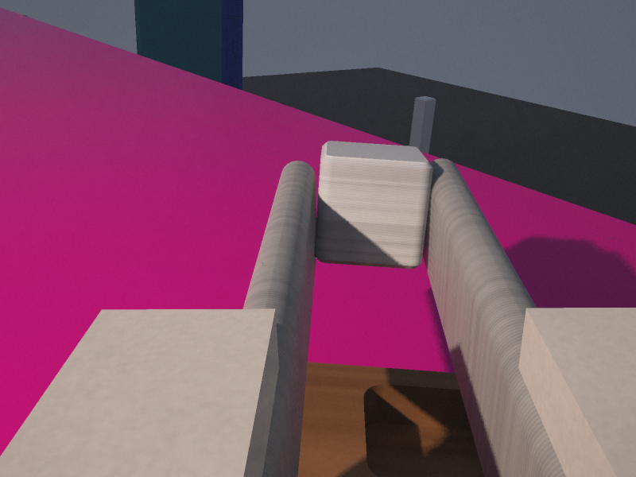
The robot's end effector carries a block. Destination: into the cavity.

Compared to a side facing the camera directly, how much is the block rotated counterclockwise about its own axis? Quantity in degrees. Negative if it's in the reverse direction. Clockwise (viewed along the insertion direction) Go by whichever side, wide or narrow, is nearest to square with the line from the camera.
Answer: 4

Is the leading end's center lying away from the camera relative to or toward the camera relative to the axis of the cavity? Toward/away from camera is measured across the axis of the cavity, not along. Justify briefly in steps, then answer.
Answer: Leading end at [365, 250], cavity at [436, 432]
Gap along the axis ≈ 21.5 mm
Pushed straight in, it lands at [356, 339]
Its miss has a component of 76.9 px away from the camera
Scale that way ≈ 3.09 px/mm
Offset = 76.9 / 3.09 = 24.9 mm
So: away

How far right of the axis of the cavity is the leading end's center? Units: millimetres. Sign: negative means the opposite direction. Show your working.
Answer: Leading end at [365, 250], cavity at [436, 432]
Gap along the axis ≈ 21.5 mm
Pushed straight in, it lands at [356, 339]
Its miss has a component of 91.1 px left
Scale that way ≈ 5.15 px/mm
Offset = 91.1 / 5.15 = 17.7 mm
So: -17.7

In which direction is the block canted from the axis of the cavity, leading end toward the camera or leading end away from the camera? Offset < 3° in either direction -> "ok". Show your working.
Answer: If it were straight, the block would be seen about 65° from end-on
It's seen about 72° from end-on
Its top leans 72 - 65 = 7° away from the camera, so its leading end points toward the camera
So: toward

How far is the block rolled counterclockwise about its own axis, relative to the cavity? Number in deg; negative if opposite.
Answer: 0

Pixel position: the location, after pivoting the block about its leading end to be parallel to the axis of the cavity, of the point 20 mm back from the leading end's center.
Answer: [375, 155]
